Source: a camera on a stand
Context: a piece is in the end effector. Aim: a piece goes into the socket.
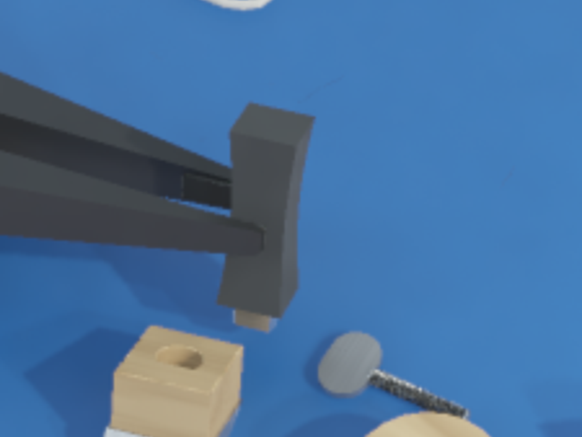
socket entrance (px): (179, 358)
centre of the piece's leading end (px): (255, 322)
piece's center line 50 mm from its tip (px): (269, 163)
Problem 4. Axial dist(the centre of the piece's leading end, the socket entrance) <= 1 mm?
yes
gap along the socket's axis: 0.4 mm
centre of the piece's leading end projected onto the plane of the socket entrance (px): (255, 323)
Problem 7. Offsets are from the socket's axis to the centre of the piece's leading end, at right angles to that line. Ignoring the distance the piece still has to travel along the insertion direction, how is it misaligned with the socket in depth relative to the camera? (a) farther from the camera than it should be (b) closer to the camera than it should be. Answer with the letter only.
a
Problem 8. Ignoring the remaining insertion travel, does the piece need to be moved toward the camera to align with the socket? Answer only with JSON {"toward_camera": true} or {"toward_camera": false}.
{"toward_camera": true}
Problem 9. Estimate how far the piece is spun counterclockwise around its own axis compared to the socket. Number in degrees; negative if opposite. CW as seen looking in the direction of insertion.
1
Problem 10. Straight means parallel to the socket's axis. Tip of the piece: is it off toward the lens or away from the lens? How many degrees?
Away from the lens, 4°
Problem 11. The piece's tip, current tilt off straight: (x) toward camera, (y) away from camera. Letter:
y
